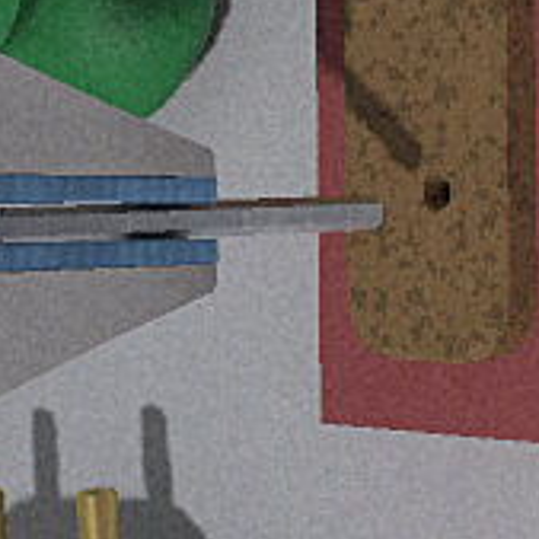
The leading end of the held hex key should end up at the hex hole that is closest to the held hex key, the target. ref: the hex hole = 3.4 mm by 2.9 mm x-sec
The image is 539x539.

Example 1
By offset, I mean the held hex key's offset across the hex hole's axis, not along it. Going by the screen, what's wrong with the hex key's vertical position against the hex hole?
It's low
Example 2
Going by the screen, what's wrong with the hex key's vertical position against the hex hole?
It's low
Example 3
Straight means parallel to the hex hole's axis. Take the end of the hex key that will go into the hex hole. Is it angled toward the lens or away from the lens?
Toward the lens
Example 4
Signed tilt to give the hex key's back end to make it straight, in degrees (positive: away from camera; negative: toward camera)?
-22°
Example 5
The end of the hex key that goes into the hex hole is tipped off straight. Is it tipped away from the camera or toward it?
toward
